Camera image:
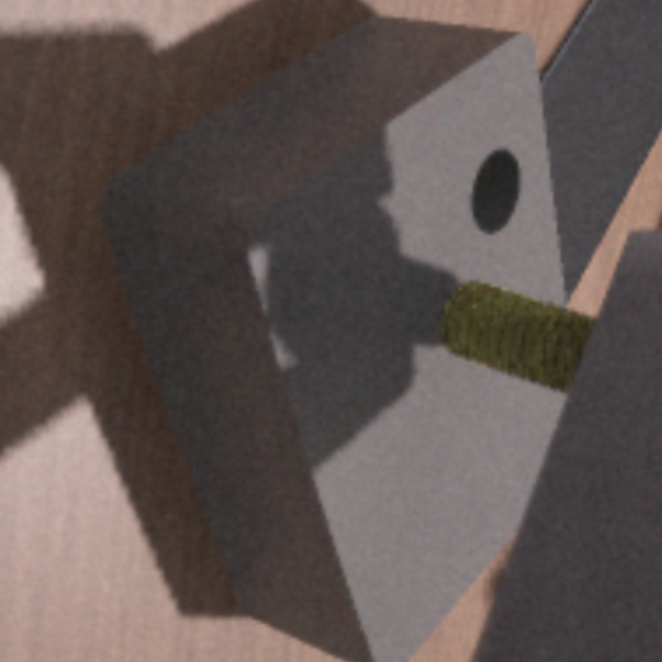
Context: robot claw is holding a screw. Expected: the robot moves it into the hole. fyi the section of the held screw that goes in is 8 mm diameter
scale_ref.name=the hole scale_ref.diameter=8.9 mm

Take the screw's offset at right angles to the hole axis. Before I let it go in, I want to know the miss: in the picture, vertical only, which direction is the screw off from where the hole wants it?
Down

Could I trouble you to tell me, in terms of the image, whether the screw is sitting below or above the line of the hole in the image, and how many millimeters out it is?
Below, 13.1 mm

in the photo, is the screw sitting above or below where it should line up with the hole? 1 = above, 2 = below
2

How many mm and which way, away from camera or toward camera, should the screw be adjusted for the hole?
3.8 mm away from the camera.

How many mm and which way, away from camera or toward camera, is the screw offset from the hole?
3.8 mm toward the camera.

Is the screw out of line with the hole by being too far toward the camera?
Yes

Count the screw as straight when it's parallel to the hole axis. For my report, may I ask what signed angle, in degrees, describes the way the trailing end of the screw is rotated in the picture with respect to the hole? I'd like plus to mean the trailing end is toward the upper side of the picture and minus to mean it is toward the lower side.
-2°

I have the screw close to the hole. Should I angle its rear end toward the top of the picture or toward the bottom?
Top
